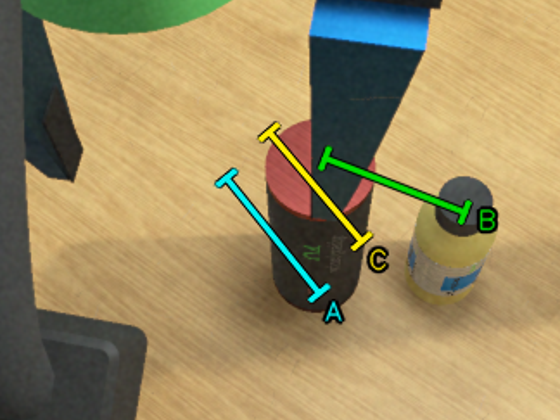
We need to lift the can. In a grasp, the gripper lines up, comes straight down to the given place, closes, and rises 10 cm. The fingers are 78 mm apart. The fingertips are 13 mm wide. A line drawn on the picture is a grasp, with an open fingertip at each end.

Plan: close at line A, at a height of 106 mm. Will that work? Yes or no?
No
